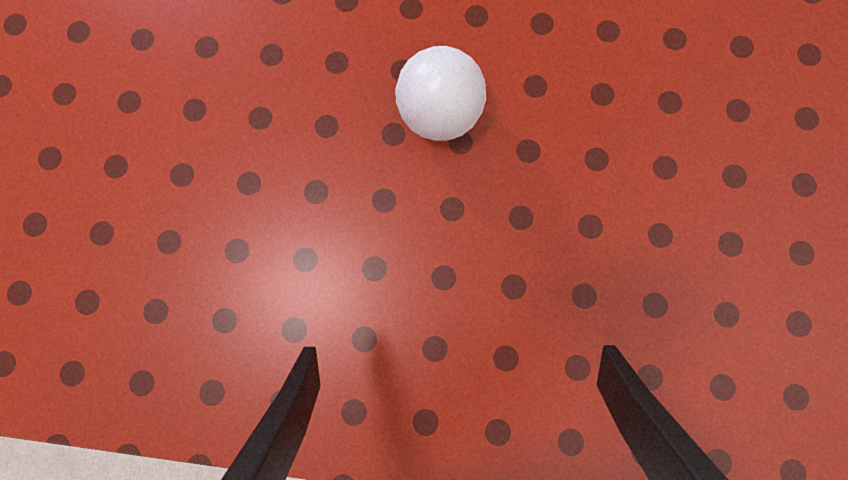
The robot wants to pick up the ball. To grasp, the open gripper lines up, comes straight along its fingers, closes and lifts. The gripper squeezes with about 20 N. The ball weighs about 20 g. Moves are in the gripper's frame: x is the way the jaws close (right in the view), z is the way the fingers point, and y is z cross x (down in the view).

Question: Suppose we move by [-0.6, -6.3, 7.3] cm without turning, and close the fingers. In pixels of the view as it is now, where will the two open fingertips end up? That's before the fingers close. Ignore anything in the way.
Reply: [325, 140] and [547, 138]

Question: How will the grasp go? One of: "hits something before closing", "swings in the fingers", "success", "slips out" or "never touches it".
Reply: slips out

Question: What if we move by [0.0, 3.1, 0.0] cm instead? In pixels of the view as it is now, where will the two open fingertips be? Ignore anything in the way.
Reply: [326, 434] and [587, 434]

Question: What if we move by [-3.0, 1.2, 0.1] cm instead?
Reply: [238, 393] and [508, 392]
